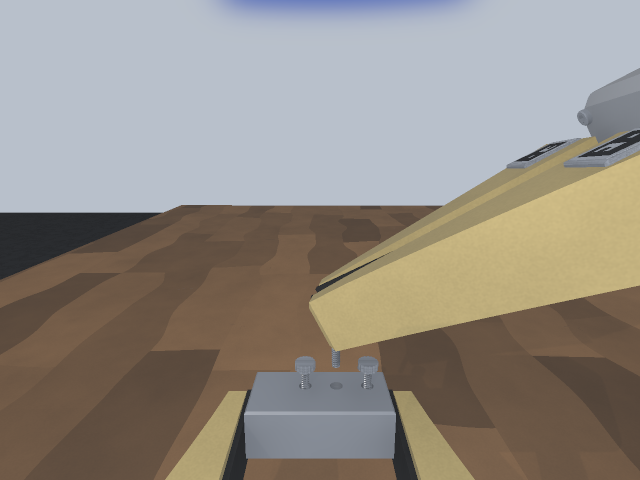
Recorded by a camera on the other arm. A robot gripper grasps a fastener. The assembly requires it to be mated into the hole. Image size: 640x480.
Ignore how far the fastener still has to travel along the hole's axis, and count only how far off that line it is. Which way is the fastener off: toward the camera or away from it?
Toward the camera, 3 mm.
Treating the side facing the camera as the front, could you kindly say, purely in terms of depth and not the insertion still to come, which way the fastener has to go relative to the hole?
Toward the back
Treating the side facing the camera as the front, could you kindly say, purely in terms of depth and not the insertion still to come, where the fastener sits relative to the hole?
In front of it
